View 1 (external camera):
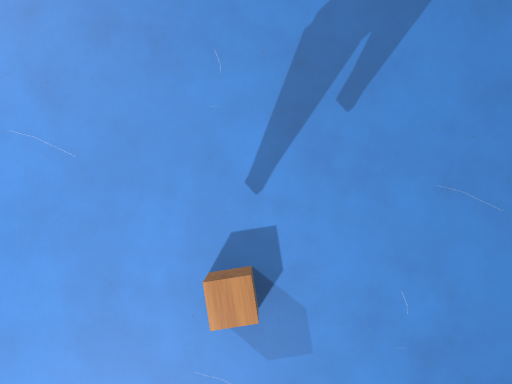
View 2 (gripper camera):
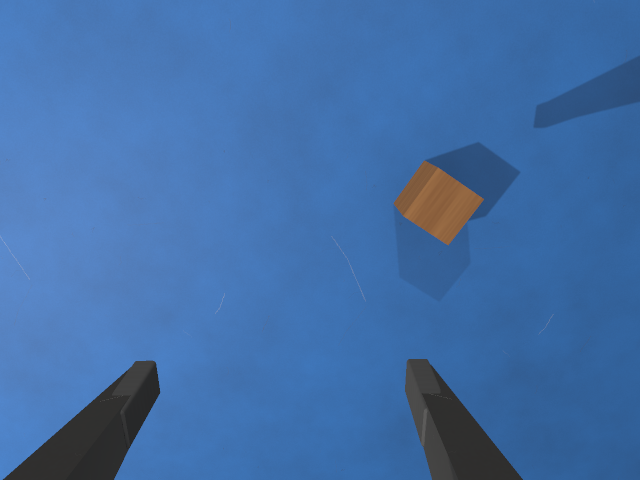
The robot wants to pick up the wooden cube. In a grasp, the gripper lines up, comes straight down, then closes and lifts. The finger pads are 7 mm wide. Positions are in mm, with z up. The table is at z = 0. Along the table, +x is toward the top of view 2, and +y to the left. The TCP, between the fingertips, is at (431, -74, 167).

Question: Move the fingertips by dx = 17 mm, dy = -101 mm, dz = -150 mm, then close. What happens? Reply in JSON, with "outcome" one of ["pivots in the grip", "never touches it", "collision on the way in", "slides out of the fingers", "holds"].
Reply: {"outcome": "collision on the way in"}

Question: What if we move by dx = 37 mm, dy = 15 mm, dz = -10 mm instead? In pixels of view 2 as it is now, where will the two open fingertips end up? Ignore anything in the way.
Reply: (97, 229) and (348, 227)
